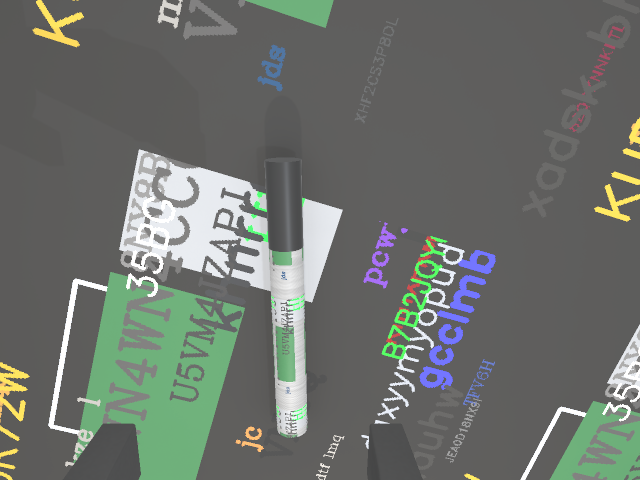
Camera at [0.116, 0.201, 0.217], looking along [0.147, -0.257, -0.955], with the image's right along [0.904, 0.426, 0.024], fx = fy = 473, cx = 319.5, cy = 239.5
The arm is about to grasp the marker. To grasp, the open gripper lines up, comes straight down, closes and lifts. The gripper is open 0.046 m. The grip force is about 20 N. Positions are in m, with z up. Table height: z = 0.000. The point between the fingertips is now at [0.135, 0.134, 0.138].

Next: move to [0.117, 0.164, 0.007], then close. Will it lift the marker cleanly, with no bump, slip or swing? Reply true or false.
true
